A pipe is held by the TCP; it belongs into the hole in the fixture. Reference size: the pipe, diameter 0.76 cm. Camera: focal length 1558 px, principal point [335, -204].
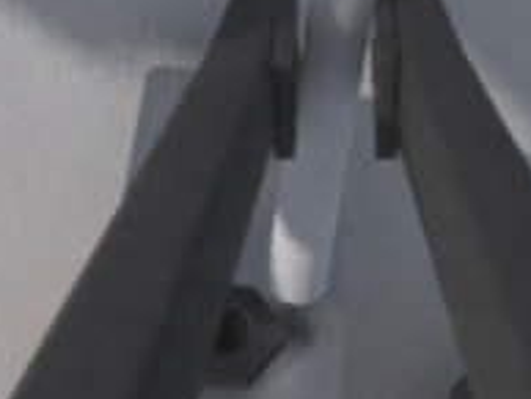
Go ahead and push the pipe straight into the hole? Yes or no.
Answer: No. Swing the pipe's tail end 2° toward the viewer, pivoting on its tip. Shift the pipe 8.9 mm to the left and 7.5 mm toward the viewer. Then slide it straight in.
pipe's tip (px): [296, 282]
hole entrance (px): [218, 326]
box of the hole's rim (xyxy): [185, 302, 251, 351]
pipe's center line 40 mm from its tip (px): [339, 15]
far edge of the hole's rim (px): [222, 303]
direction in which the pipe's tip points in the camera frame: [-0.14, 0.90, 0.40]
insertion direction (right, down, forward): [-0.12, 0.89, 0.44]
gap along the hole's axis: 1.6 mm
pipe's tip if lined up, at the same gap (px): [219, 317]
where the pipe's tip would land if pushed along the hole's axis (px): [294, 292]
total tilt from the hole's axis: 2°
